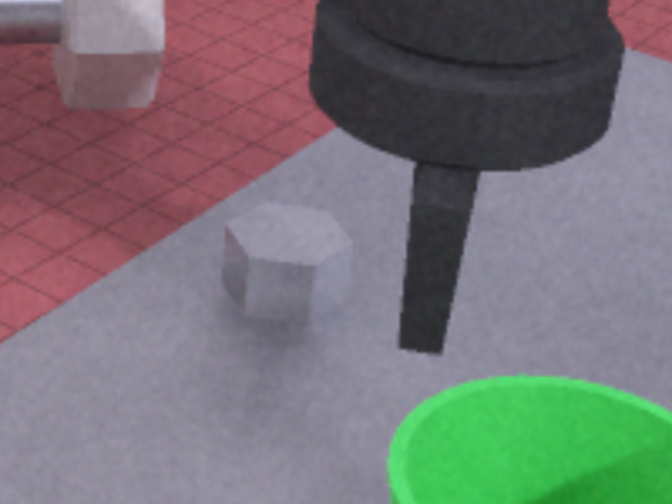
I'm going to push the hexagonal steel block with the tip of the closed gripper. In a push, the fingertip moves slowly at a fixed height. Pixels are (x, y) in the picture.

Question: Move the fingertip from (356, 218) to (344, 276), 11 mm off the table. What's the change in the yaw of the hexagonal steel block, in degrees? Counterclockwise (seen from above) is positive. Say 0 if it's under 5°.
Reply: -24
